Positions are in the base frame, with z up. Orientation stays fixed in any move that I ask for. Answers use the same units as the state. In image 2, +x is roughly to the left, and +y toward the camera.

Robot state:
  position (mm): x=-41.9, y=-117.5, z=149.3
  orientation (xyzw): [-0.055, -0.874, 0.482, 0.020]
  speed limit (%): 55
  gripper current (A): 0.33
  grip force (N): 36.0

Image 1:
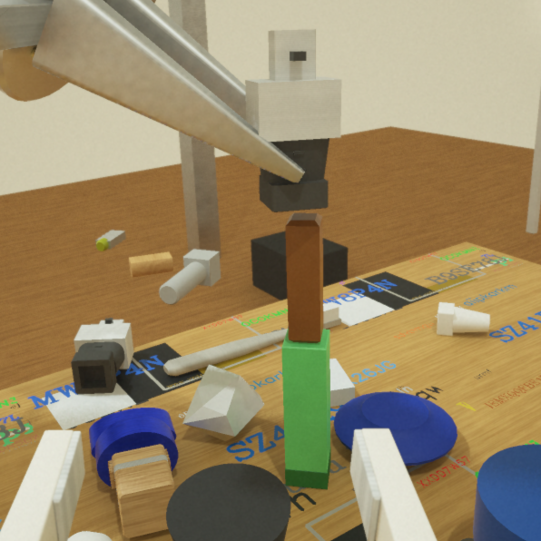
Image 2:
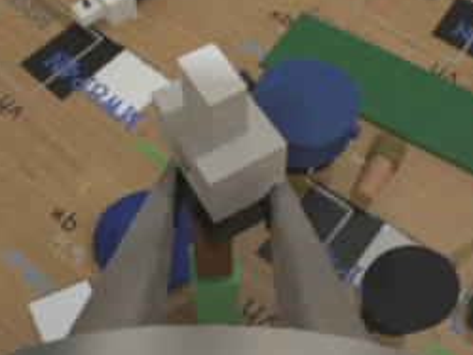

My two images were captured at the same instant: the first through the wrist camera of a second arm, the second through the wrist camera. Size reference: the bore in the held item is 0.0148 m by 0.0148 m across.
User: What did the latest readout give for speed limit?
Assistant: 55%
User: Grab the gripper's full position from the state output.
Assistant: x=-41.9, y=-117.5, z=149.3
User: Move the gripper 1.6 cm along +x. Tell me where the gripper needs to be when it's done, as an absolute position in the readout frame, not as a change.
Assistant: x=-25.9, y=-117.5, z=149.3
